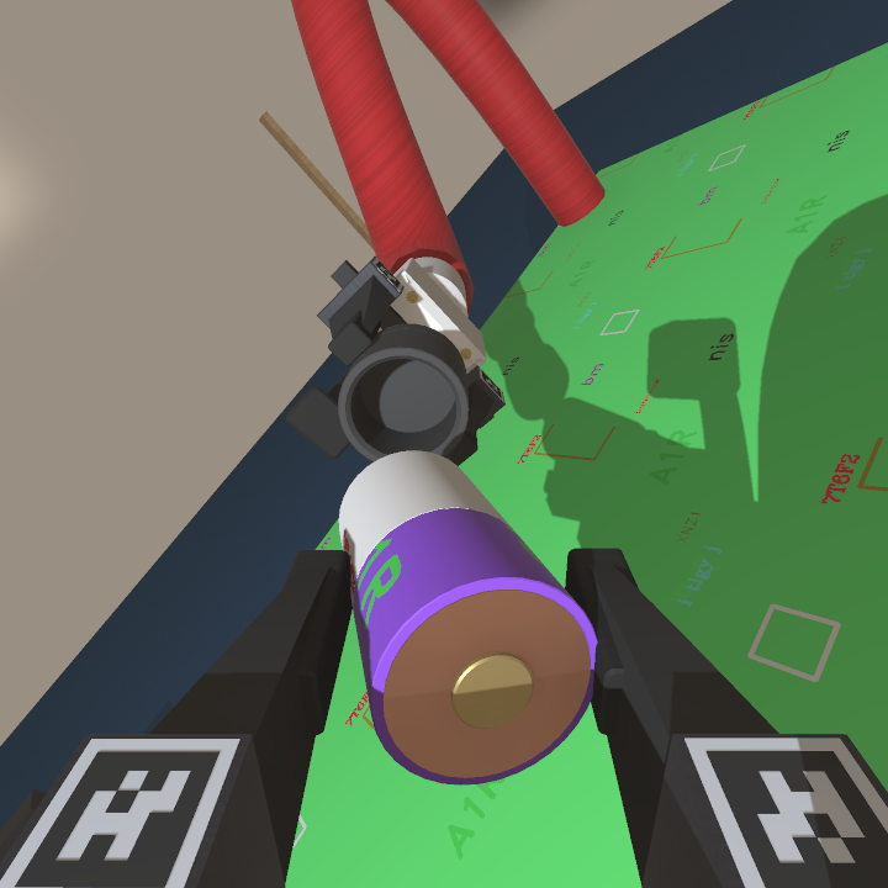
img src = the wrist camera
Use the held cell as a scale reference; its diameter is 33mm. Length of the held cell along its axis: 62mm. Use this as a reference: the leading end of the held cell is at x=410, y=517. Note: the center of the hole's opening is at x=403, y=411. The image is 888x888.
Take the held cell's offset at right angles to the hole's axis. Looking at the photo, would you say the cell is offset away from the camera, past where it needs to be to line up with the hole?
Yes
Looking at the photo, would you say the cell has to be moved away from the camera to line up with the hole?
No
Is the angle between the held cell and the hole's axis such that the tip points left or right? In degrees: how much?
left, 13°
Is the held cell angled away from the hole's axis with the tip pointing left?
yes
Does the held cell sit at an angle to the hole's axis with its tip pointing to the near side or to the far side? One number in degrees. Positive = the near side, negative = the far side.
-11
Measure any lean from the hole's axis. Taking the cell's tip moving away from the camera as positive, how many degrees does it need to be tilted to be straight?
-11°
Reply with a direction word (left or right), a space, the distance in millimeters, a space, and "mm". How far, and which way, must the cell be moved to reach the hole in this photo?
left 7 mm
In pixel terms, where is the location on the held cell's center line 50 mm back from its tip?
x=468, y=641
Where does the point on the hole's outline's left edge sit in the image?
x=350, y=402
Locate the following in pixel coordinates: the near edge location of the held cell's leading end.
x=418, y=450
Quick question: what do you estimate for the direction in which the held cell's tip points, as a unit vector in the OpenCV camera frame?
[-0.24, -0.26, 0.94]
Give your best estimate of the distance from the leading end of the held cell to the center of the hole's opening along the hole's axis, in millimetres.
58 mm
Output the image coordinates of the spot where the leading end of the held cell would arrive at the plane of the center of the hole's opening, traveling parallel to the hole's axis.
x=422, y=423
